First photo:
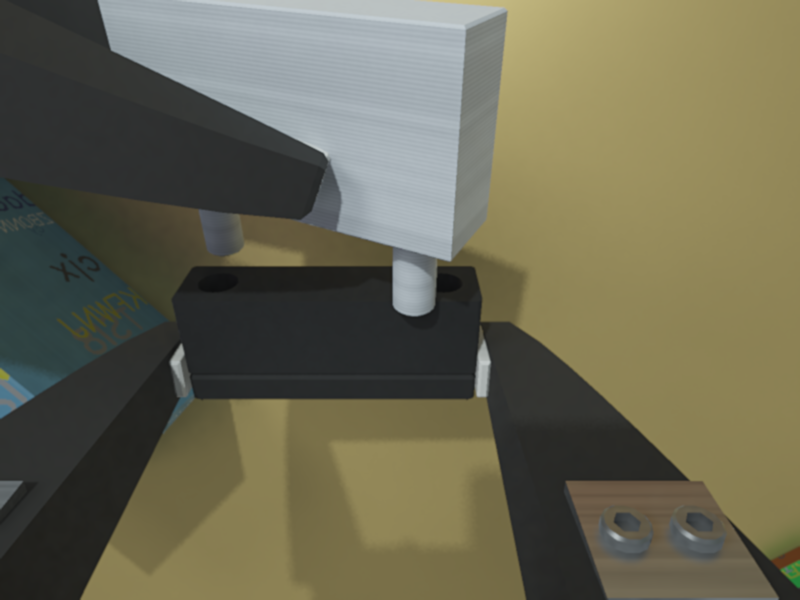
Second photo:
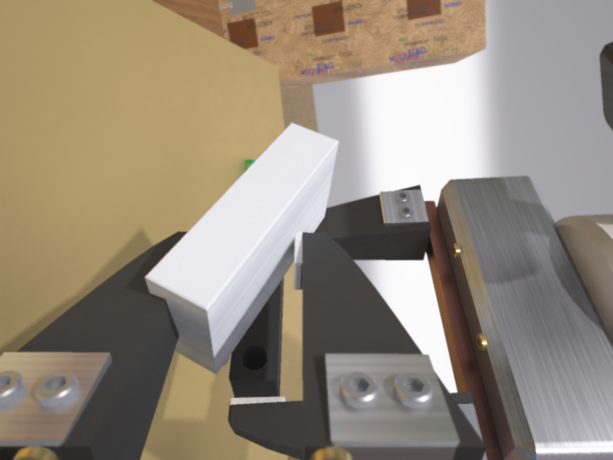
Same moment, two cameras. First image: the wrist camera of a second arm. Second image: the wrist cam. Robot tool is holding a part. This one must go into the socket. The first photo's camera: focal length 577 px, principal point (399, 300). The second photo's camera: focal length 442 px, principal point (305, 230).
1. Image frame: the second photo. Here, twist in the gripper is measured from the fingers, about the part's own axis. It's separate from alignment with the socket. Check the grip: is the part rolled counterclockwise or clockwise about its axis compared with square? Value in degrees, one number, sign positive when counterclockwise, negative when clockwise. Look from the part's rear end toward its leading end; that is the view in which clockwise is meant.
-27
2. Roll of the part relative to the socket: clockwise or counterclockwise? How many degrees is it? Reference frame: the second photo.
clockwise, 27°
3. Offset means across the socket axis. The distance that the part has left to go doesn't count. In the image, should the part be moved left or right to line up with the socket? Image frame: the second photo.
Right
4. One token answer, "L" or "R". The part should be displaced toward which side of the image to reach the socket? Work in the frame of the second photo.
R
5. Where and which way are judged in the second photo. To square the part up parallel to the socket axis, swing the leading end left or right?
right
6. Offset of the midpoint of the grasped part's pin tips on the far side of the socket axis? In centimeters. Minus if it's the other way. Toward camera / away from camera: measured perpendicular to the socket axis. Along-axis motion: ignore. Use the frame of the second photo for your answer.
-0.30
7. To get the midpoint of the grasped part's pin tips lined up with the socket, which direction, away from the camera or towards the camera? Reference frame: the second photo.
away
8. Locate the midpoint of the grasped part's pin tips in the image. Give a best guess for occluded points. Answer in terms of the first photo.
(313, 275)
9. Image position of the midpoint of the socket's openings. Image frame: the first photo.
(330, 282)
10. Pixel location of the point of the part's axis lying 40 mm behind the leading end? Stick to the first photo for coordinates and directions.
(291, 48)
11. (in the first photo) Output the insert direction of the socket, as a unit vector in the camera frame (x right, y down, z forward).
[0.00, 0.86, 0.51]
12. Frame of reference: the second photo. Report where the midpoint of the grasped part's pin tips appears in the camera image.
(255, 301)
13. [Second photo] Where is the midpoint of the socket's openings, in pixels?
(259, 294)
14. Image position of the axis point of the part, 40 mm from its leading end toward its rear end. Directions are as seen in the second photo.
(257, 216)
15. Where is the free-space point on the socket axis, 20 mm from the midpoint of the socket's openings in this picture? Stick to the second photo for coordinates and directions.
(254, 257)
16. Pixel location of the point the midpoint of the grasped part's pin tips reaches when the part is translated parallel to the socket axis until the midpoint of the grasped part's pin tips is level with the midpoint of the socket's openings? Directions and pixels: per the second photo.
(256, 303)
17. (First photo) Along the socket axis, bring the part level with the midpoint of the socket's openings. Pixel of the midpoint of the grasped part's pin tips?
(313, 280)
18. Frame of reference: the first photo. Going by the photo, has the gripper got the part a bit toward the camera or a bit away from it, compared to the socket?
A bit away from the camera, 1.3 mm.
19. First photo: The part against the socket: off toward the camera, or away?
away
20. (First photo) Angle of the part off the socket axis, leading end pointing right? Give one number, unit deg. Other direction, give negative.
0
